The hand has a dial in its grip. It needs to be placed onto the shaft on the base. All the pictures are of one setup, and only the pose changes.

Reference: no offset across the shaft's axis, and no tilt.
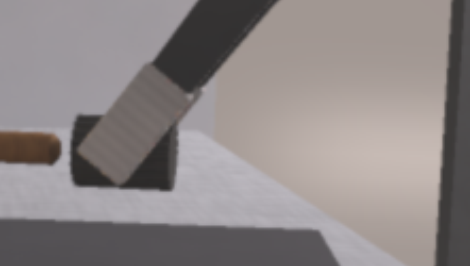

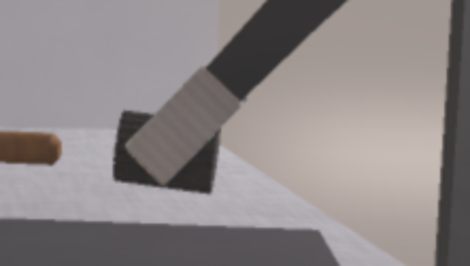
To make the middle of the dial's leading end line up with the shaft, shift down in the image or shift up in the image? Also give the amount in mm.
Down, 2 mm

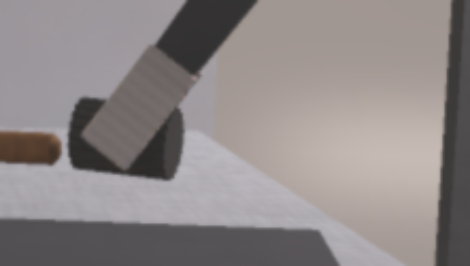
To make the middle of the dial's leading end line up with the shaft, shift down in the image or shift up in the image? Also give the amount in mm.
Down, 4 mm

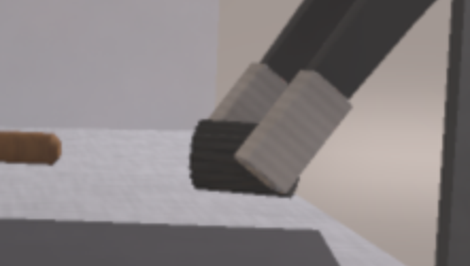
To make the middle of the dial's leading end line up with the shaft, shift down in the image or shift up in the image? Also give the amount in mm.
0 mm

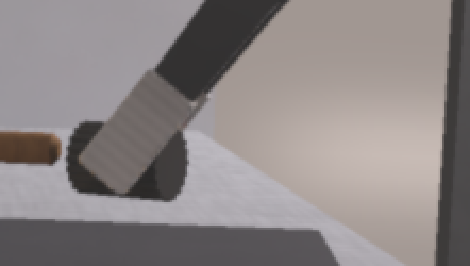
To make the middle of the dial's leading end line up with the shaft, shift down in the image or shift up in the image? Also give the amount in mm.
Up, 1 mm

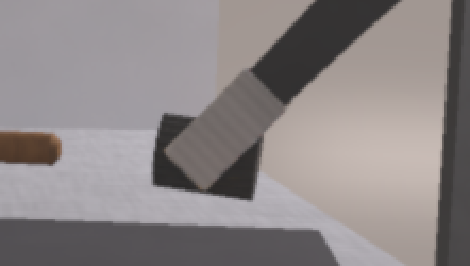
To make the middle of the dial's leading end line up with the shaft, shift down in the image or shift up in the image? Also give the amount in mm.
Down, 1 mm

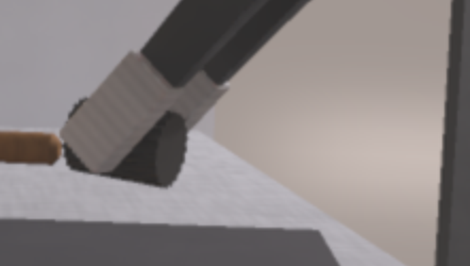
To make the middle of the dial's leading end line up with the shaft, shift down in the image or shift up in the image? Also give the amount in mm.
Down, 4 mm
